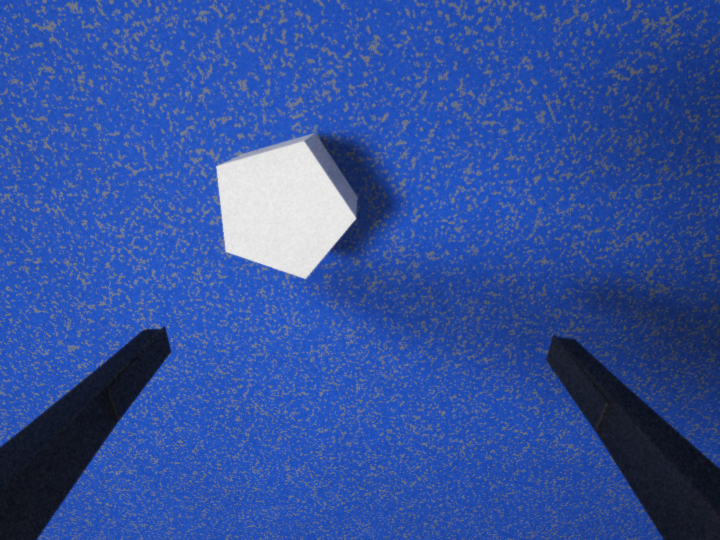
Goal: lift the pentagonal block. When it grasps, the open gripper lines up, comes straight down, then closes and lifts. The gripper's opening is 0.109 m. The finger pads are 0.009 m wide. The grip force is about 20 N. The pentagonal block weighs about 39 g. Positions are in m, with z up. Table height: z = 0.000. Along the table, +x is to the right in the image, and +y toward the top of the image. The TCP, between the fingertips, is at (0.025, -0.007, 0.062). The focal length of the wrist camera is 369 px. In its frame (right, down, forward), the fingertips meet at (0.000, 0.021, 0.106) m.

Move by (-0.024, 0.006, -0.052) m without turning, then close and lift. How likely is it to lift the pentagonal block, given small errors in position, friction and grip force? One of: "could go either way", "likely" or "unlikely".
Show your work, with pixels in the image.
Open fingertips: (166, 249) and (434, 255)
Their height above the table: 0.010 m
Way in: clear.
The fingers overlap it by 0.019 m from their tips.
They meet a corner or a slope.
That's too steep for friction to hold.
Answer: unlikely
